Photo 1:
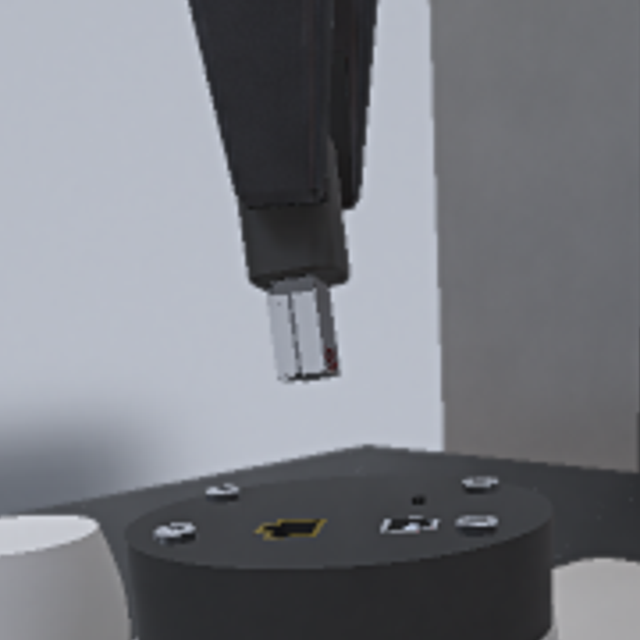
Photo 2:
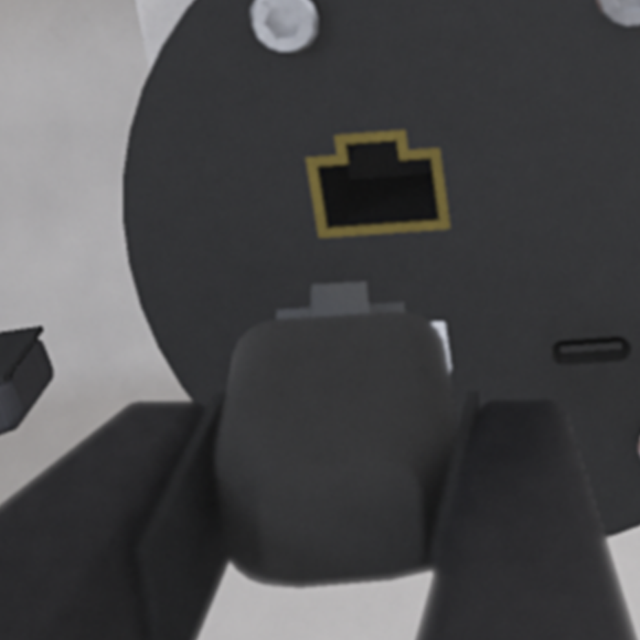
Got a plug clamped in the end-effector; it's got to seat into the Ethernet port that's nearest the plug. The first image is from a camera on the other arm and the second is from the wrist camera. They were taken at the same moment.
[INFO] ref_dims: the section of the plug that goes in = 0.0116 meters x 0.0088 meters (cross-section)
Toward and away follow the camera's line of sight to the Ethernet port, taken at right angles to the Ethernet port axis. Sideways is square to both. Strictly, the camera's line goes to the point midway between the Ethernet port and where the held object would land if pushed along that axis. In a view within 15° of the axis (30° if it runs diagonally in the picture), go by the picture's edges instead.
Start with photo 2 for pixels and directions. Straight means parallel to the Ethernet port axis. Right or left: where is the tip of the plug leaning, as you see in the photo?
left
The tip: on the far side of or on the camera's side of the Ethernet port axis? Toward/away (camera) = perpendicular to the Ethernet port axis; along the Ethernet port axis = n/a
far side
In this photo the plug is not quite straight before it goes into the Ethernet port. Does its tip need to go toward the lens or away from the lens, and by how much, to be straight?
Toward the lens, 10°
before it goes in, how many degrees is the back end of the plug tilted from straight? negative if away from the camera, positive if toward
+10°
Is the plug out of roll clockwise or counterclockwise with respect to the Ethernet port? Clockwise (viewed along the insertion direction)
clockwise
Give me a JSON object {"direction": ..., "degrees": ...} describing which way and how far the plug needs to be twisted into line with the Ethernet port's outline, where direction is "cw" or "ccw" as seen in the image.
{"direction": "ccw", "degrees": 4}
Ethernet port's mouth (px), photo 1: [295, 528]
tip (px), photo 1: [313, 376]
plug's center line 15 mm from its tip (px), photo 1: [301, 282]
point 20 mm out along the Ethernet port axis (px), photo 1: [286, 410]
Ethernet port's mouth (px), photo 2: [378, 193]
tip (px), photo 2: [343, 338]
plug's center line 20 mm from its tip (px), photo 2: [342, 414]
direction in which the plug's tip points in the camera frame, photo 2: [-0.16, -0.29, 0.94]
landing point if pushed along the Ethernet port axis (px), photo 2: [382, 237]
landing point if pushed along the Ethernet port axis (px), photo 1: [324, 527]
